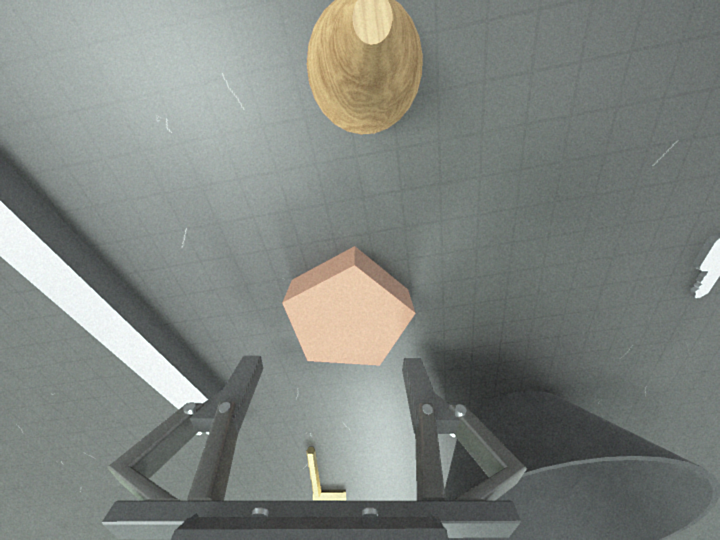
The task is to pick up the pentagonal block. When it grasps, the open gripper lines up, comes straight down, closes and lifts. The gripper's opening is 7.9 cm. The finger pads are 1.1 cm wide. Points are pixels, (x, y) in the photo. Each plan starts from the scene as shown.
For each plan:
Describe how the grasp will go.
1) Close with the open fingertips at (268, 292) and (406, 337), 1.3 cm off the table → It's held firmly, and lifts cleanly.
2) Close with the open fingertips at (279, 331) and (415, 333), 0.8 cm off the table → It's held firmly, and lifts cleanly.
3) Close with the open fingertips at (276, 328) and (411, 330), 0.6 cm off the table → It's held firmly, and lifts cleanly.
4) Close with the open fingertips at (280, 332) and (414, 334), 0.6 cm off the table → It's held firmly, and lifts cleanly.
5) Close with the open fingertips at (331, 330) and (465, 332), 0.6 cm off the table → A finger hits the pentagonal block on the way in.
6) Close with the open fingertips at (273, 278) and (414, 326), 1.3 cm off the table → It's held firmly, and lifts cleanly.
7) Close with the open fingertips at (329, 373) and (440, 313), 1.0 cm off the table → It slips out as the fingers close.
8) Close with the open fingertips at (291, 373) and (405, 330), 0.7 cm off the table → A finger catches its edge, and pushes it aside.
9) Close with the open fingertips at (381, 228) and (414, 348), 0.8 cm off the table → It slips out as the fingers close.
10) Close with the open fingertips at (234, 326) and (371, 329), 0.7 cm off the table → A finger hits the pentagonal block on the way in.
